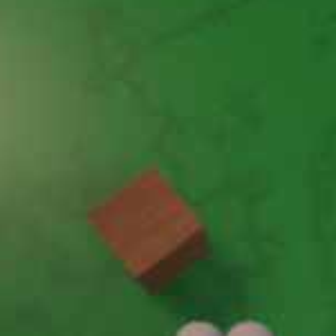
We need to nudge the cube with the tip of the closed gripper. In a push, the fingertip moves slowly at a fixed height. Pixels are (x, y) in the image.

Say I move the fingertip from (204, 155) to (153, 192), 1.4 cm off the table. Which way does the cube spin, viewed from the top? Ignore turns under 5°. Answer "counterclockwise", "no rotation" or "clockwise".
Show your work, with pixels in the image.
In the image, it goes mostly left.
The center of mass is at (151, 233).
The push's line passes above the center of mass.
Pushing left, above the center of mass, turns it counterclockwise.
Answer: counterclockwise
